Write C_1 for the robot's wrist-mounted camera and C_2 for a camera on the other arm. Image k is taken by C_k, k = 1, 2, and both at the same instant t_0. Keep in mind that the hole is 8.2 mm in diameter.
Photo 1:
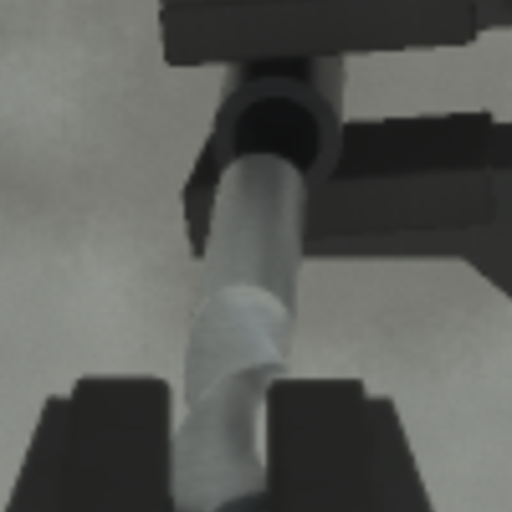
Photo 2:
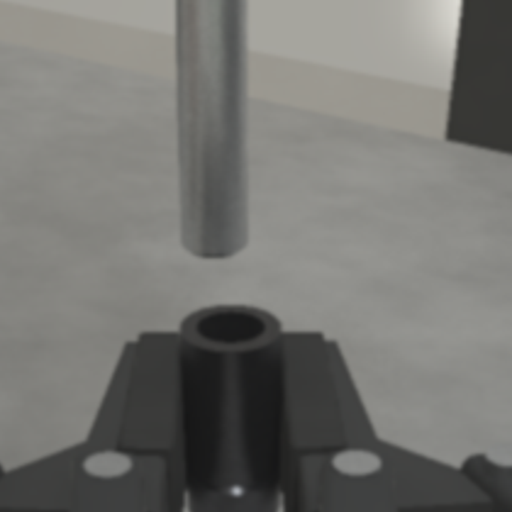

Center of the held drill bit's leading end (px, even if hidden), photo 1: (262, 192)
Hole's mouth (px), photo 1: (276, 139)
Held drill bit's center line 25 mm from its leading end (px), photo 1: (247, 299)
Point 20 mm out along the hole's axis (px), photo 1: (267, 212)
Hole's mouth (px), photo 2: (230, 326)
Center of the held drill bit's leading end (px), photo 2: (214, 248)
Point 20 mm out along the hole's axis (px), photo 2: (229, 166)
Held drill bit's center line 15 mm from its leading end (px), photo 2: (212, 123)
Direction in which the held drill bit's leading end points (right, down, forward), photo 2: [-0.01, 0.97, 0.24]
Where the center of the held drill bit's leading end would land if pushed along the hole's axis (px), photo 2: (216, 322)
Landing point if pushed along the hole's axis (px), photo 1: (266, 158)

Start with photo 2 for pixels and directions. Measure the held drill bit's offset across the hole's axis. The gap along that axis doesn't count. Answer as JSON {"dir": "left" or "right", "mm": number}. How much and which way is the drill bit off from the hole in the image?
{"dir": "left", "mm": 1.7}

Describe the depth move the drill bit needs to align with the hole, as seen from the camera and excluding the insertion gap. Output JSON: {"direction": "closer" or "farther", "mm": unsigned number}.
{"direction": "closer", "mm": 1.1}

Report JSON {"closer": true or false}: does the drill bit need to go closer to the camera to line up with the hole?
{"closer": true}

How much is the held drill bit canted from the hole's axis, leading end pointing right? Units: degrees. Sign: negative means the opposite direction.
0
